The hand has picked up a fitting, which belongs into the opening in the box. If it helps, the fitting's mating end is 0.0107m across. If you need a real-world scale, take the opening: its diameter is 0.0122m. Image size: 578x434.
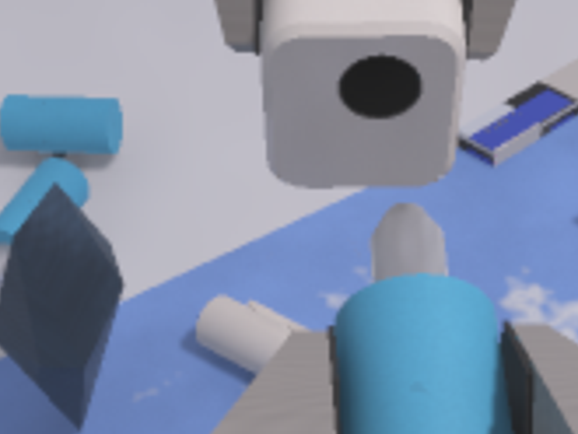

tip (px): (404, 215)
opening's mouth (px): (380, 88)
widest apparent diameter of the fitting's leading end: 40 px
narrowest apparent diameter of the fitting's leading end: 27 px
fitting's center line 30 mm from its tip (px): (419, 384)
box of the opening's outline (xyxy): [340, 56, 420, 117]
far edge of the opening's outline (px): (381, 117)
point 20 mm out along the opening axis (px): (383, 184)
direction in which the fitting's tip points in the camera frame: [-0.02, -0.82, 0.58]
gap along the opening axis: 20 mm
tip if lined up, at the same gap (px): (383, 183)
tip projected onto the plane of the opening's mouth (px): (399, 121)
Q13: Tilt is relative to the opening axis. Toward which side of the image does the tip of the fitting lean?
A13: Left
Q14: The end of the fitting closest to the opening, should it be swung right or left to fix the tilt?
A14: It should be swung right.
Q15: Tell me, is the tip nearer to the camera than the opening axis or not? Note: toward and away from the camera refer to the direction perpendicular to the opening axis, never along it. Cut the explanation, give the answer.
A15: no
